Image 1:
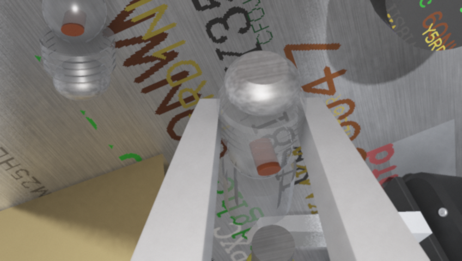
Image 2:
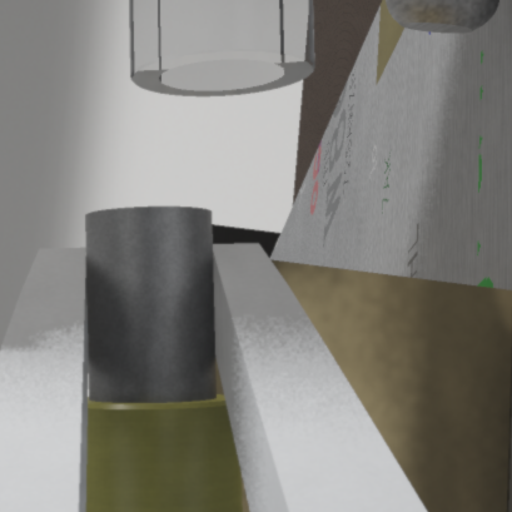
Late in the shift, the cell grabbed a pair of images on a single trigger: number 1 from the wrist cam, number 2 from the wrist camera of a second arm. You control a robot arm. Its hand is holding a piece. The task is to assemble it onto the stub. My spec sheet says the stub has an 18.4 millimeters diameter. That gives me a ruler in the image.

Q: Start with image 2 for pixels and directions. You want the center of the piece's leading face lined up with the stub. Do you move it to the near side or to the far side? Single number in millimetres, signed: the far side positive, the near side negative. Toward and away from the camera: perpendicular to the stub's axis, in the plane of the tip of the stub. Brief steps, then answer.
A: Image 2: leading end at (221, 76), stub at (148, 213)
Image 1: leading end at (257, 197), stub at (273, 244)
Let g be the gap along the axis, d the offset away from image 2's camera, and s the offset to the right in image 2
s ≈ 11.2 mm
In image 2 it looks 20.2 mm out along the axis: 0.99 g - 0.11 d = 20.2
In image 1 it looks -8.2 mm across the axis (right is positive): -0.96 d - 0.29 s = -8.2
Solving: g = 21.0 mm, d = 5.2 mm
=> -5.2
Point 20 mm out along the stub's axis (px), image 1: (275, 221)
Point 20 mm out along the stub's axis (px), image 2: (145, 77)
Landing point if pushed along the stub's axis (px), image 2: (225, 215)
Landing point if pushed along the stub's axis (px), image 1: (256, 222)
